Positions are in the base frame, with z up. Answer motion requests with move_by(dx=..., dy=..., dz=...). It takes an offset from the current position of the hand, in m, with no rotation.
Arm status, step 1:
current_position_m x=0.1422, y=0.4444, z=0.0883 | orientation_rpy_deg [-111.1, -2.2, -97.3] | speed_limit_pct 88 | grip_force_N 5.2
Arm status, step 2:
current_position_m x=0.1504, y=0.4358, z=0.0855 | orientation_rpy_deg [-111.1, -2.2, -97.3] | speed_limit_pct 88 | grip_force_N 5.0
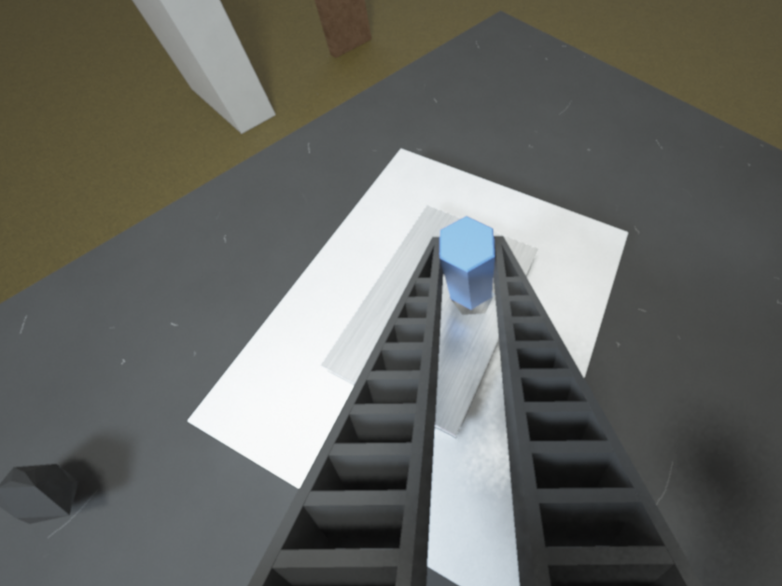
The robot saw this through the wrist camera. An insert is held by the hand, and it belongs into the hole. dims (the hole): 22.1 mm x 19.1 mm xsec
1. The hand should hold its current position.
move_by(dx=0.0000, dy=0.0000, dz=0.0000)
